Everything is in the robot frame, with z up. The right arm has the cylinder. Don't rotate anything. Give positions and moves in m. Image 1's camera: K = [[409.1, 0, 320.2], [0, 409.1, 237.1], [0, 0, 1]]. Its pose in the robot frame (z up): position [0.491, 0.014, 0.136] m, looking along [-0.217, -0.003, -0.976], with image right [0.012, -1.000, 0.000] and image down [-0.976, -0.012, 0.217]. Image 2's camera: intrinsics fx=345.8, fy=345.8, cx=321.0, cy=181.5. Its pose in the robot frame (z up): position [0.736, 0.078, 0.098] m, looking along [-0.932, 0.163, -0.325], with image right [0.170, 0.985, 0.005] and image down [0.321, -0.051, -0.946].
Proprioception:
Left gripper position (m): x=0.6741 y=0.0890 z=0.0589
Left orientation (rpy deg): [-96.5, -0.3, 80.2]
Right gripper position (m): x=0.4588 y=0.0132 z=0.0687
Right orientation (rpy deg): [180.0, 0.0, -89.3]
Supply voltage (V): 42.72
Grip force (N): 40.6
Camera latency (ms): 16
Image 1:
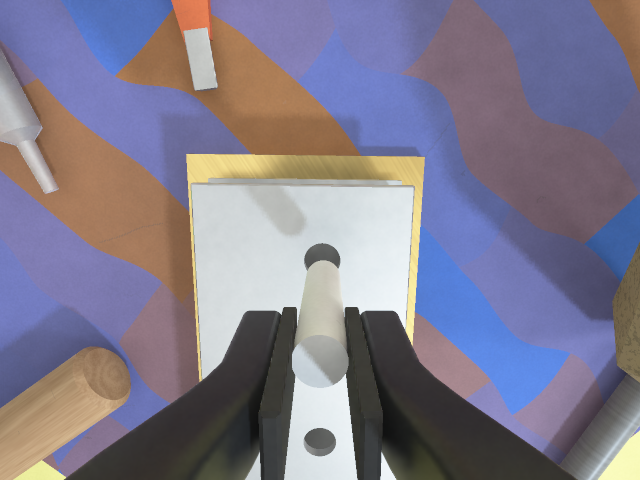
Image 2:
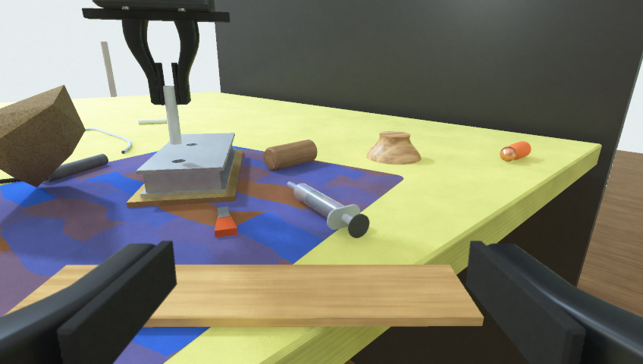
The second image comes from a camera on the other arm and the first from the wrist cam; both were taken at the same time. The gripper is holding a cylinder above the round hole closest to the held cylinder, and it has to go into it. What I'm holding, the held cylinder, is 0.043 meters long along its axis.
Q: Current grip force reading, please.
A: 40.6 N

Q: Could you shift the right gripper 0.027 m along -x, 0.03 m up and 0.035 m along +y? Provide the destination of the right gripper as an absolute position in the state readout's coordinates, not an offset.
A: x=0.4318 y=0.0482 z=0.0987

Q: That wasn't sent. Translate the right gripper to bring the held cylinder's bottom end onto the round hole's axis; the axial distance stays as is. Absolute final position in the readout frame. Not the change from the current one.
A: x=0.4588 y=0.0134 z=0.0687
